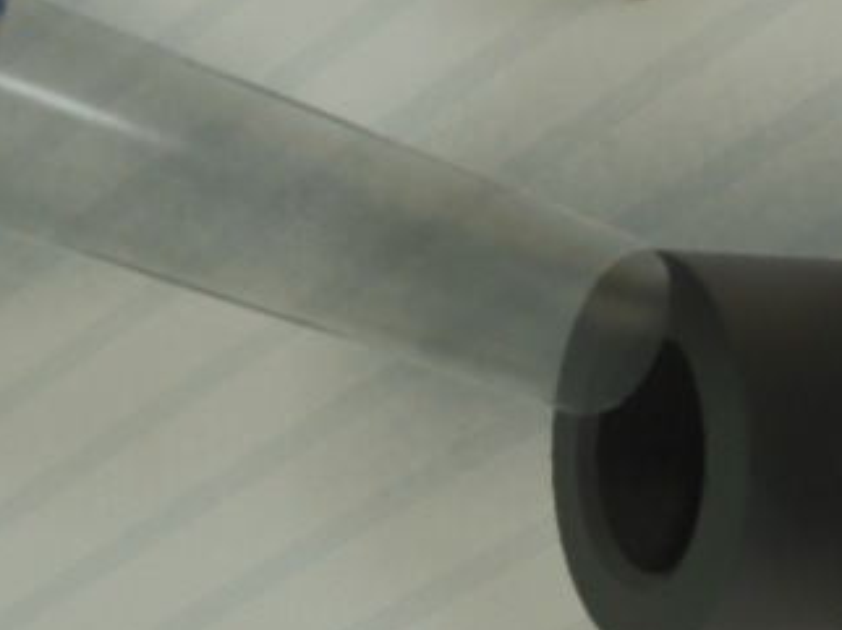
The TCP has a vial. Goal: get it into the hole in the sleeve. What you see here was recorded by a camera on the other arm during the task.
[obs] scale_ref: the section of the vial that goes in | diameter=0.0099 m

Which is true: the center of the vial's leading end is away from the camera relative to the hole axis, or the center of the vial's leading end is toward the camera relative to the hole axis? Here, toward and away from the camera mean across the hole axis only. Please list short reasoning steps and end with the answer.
Tip at [616, 330], hole at [634, 454]
Gap along the axis ≈ 2.6 mm
Pushed straight in, it lands at [660, 331]
Its miss has a component of 22.6 px toward the camera
Scale that way ≈ 8.72 px/mm
Offset = 22.6 / 8.72 = 2.6 mm
Final answer: toward

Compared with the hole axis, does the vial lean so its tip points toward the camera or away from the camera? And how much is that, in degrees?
away, 7°

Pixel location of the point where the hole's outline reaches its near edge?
[696, 461]

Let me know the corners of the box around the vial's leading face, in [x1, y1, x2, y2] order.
[567, 250, 669, 410]

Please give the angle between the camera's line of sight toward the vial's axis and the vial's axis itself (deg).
59°
